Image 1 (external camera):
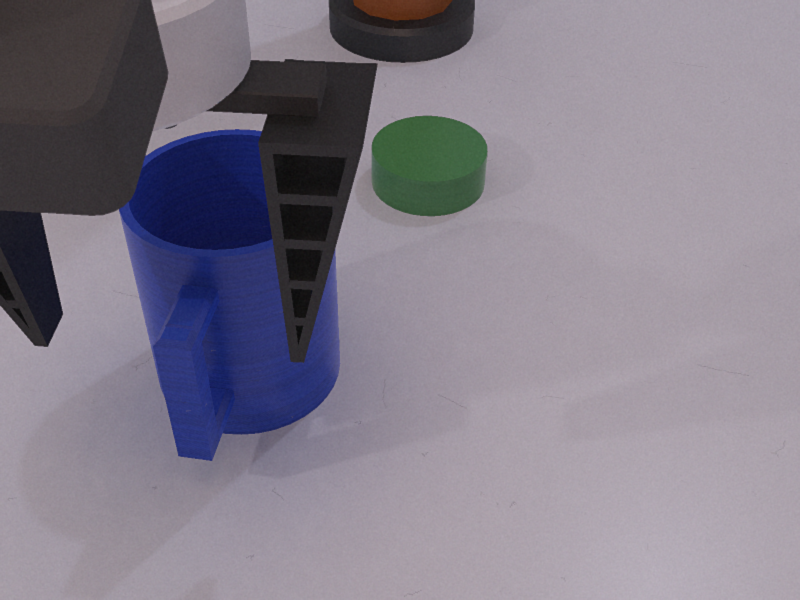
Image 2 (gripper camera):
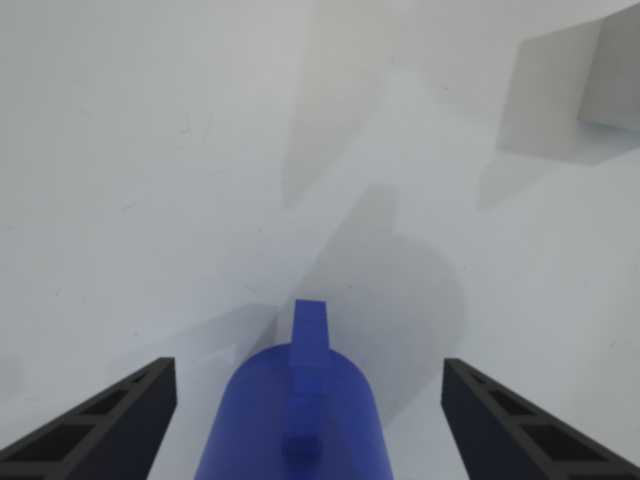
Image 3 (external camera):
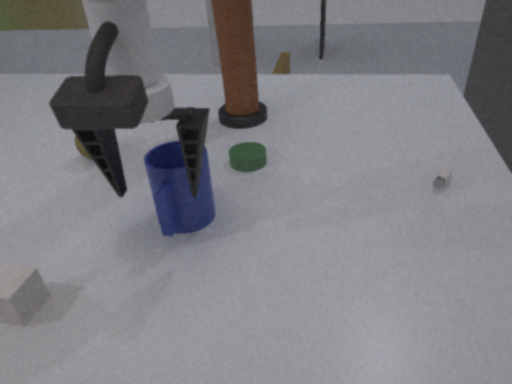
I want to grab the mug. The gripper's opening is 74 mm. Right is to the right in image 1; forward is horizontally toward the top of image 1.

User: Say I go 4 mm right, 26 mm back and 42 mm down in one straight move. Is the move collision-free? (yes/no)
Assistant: yes
